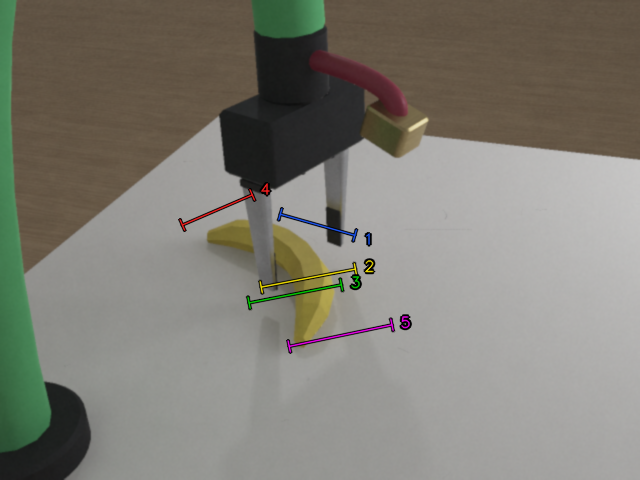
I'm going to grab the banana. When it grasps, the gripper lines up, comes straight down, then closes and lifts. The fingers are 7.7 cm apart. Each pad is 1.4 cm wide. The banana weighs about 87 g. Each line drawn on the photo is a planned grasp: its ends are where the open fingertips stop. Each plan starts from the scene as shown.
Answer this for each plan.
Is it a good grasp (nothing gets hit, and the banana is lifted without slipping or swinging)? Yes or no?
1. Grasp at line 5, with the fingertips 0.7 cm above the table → No
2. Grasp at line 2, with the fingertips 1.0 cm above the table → Yes
